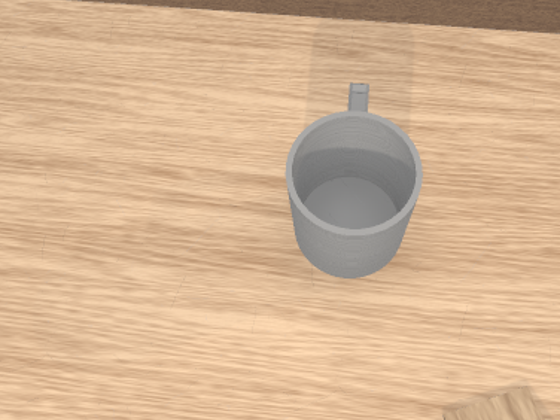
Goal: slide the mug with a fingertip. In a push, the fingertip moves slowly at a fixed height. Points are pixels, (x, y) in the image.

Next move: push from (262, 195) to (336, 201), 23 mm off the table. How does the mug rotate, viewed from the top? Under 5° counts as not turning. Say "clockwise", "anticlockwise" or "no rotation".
no rotation

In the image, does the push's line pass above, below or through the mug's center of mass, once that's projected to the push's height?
Through it

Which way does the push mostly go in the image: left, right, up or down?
right
